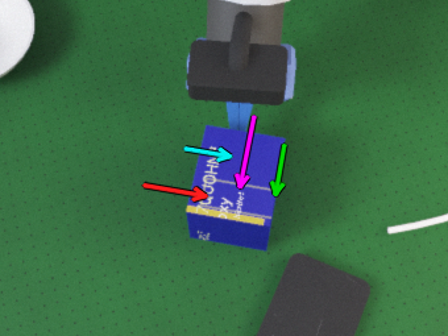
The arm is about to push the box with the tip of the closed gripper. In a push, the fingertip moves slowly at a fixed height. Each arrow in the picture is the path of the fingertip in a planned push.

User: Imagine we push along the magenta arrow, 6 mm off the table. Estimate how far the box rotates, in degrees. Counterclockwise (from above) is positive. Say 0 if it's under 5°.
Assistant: 0

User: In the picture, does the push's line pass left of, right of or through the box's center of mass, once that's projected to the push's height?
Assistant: Through it

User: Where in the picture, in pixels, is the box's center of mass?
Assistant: (236, 188)

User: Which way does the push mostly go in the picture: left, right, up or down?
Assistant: down

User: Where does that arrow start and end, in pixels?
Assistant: From (254, 117) to (240, 186)
